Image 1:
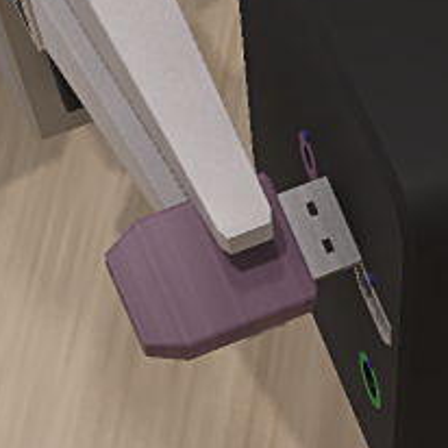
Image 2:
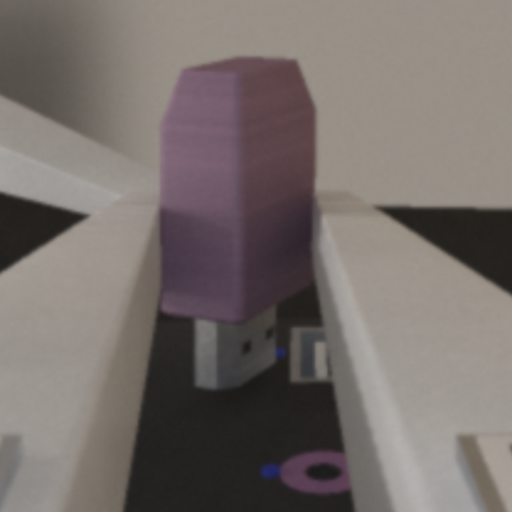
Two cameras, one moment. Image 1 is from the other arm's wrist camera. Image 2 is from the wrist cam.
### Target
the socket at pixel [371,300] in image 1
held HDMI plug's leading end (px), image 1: [343, 221]
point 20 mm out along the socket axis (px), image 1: [252, 335]
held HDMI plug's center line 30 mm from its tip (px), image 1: [163, 291]
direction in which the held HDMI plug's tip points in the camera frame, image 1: [0.90, -0.39, 0.17]
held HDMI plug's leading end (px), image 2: [240, 372]
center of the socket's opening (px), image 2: [320, 353]
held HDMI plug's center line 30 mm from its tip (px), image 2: [240, 118]
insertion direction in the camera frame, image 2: [0.04, 0.97, 0.26]
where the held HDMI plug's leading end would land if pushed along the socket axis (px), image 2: [241, 385]
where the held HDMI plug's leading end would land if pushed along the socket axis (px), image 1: [352, 219]

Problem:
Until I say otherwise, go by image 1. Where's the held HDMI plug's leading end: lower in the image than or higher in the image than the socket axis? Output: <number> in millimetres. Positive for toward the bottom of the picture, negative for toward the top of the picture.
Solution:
-12.8

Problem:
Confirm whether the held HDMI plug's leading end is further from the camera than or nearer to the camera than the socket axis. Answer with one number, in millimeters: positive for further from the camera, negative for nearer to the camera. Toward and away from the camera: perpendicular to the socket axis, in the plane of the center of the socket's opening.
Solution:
-2.3

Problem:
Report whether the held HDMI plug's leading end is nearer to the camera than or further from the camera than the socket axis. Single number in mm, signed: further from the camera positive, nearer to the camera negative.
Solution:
-2.3

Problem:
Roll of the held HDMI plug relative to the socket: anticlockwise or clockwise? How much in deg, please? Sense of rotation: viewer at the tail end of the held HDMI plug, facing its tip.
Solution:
clockwise, 24°

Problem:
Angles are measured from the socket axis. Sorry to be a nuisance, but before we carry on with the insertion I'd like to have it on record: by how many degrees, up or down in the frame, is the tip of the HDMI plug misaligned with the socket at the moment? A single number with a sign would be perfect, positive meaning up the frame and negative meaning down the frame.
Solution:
+5°

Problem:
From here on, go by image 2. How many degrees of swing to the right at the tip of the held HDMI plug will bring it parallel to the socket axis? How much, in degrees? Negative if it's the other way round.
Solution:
2

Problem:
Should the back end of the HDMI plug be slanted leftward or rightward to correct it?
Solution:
It should be slanted leftward.
